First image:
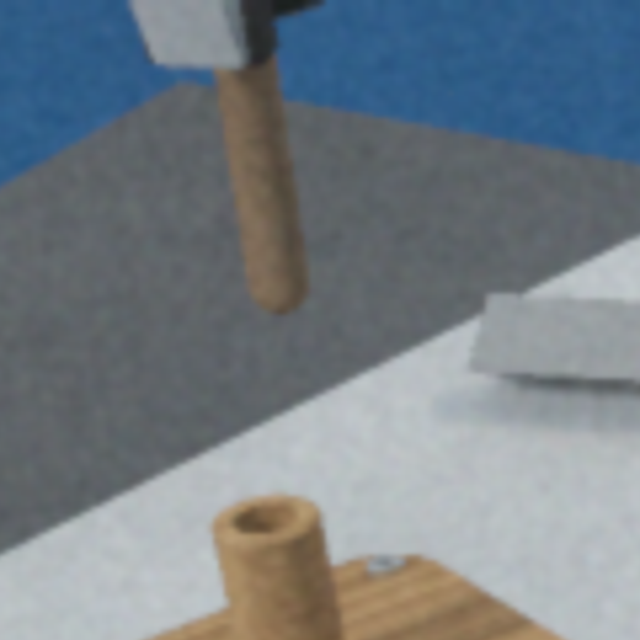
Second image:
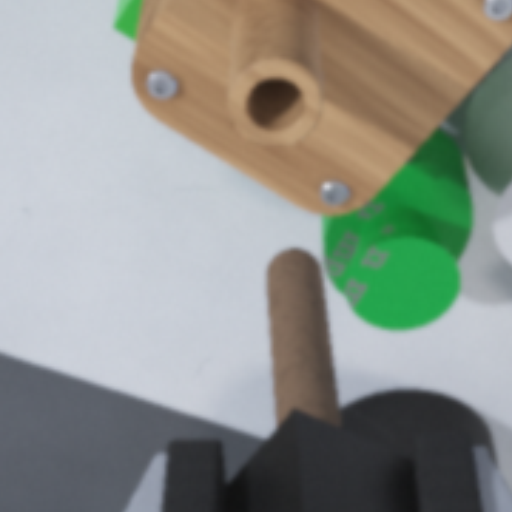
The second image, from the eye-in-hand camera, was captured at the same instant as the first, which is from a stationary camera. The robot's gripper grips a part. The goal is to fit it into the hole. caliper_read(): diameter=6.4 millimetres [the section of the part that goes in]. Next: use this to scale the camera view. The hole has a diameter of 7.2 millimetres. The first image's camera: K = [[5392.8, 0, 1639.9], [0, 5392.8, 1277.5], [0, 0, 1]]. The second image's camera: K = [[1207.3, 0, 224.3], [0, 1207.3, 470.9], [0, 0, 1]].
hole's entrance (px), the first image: (265, 517)
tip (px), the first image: (283, 311)
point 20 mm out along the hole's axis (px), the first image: (231, 347)
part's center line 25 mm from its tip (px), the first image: (248, 82)
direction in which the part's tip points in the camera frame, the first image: [0.01, 0.84, 0.54]
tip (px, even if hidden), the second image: (292, 259)
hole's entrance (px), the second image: (275, 105)
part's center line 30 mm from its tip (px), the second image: (311, 451)
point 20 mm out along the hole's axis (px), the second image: (275, 197)
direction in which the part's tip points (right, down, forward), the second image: [-0.02, -0.72, 0.69]
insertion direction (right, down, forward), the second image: [0.03, -0.72, 0.70]
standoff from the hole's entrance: 24 mm
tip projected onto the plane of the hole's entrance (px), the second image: (291, 147)
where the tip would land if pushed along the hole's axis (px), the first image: (322, 512)

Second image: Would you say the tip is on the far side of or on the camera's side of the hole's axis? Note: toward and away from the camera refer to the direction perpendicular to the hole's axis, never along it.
far side

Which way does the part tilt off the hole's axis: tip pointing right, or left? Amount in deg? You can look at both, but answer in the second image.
left, 3 deg

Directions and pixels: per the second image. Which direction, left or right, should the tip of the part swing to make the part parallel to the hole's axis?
right
